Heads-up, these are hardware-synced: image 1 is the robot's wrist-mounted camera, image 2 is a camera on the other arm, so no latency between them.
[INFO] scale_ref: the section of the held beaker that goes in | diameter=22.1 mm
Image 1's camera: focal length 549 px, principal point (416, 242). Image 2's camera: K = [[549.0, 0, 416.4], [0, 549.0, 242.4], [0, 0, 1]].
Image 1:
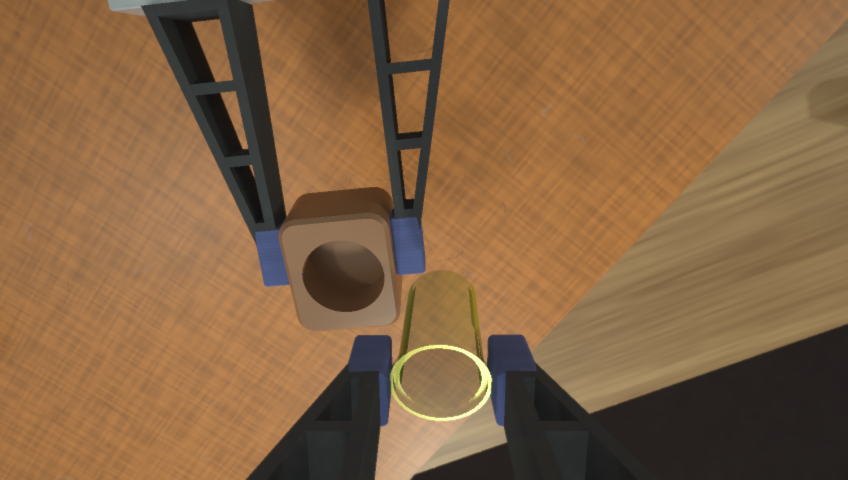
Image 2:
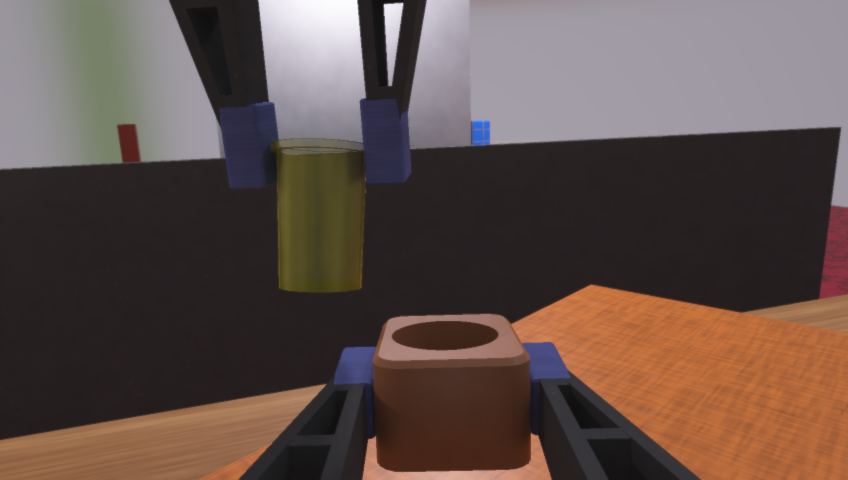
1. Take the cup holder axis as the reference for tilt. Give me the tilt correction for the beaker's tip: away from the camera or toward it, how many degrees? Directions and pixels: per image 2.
Away from the camera, 4°
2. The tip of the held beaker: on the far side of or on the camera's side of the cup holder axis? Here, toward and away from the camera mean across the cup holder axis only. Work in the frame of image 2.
Far side
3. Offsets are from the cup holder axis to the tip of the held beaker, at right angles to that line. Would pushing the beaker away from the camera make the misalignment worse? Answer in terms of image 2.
Yes
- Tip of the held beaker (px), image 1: (442, 298)
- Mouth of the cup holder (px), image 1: (343, 277)
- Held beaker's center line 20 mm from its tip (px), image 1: (441, 339)
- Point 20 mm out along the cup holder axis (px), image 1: (335, 309)
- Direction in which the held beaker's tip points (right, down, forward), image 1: [0.05, -0.50, 0.86]
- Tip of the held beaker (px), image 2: (320, 287)
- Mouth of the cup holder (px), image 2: (444, 334)
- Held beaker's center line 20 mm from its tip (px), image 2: (321, 213)
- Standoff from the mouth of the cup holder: 12.9 mm
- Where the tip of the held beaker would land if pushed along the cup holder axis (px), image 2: (323, 333)
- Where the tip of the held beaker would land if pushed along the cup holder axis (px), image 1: (440, 278)
